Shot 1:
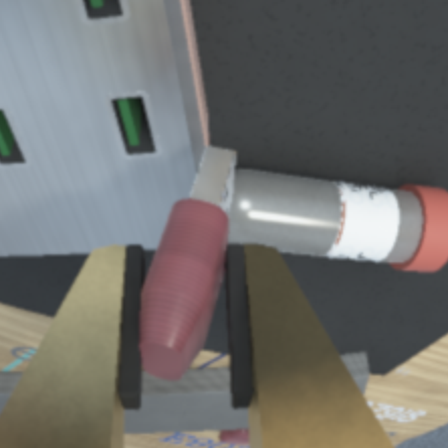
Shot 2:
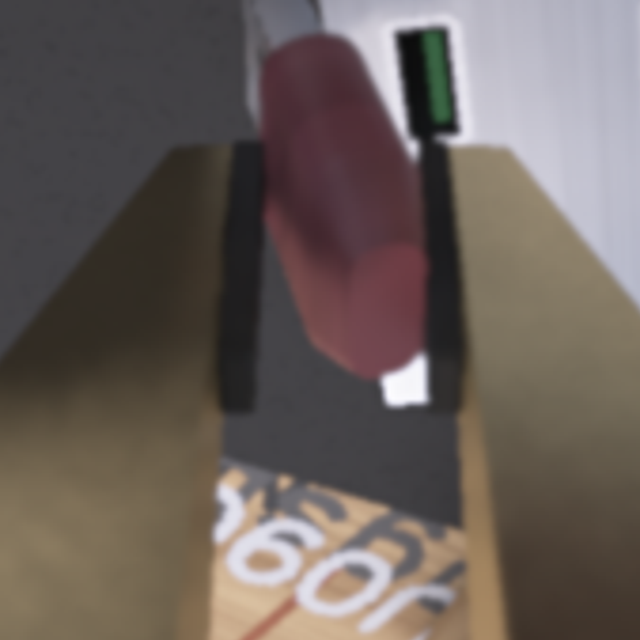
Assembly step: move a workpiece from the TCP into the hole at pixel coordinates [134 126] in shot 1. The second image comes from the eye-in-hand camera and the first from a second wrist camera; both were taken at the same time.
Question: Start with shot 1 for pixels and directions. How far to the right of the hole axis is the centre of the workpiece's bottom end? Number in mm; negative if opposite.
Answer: 12.9
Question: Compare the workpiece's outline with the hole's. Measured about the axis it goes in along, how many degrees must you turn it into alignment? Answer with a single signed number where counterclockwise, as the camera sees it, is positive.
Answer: +7 degrees
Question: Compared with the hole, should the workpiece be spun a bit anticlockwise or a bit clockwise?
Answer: anticlockwise
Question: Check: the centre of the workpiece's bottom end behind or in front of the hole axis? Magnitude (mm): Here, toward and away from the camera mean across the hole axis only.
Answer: behind, 6.7 mm
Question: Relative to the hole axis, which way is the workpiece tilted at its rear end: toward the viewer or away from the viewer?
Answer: away
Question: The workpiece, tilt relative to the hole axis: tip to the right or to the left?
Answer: right
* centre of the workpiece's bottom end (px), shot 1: [219, 172]
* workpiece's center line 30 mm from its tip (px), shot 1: [165, 347]
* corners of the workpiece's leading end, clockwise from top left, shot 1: [206, 144], [235, 150], [232, 198], [205, 193]
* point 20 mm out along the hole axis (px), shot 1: [127, 236]
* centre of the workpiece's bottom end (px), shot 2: [272, 43]
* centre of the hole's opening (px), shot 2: [427, 83]
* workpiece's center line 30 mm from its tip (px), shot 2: [377, 291]
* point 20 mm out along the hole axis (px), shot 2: [438, 248]
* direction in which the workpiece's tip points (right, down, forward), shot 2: [-0.27, -0.56, 0.79]
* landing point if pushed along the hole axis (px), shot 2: [274, 18]
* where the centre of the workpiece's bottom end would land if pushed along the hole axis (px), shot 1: [218, 156]
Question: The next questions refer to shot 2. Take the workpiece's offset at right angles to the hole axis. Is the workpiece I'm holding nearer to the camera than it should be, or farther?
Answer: It's nearer than it should be.
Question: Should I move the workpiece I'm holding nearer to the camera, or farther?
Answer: I should move it farther.
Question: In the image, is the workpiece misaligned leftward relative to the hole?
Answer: Yes
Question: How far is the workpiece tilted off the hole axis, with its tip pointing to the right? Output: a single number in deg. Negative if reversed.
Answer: -15
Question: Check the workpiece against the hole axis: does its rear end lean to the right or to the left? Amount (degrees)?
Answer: right, 15°
